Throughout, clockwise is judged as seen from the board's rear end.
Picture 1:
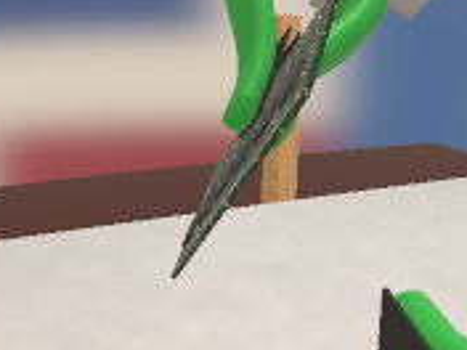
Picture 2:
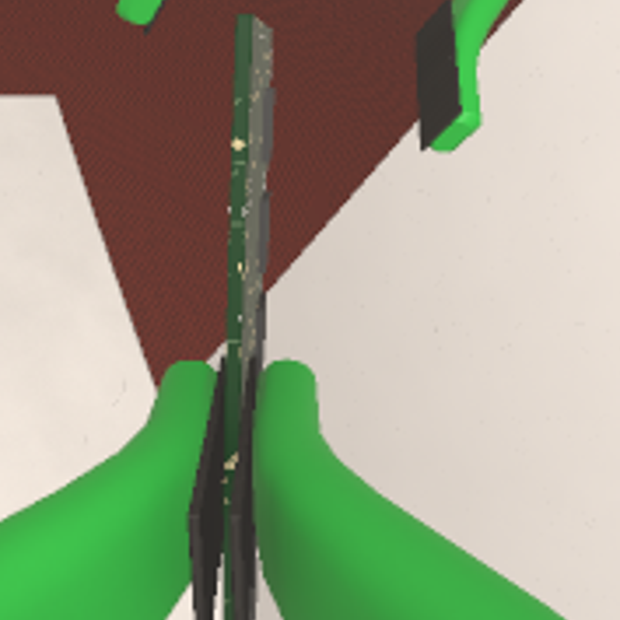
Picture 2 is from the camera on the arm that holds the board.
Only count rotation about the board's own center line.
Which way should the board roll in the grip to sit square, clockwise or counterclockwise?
Counterclockwise
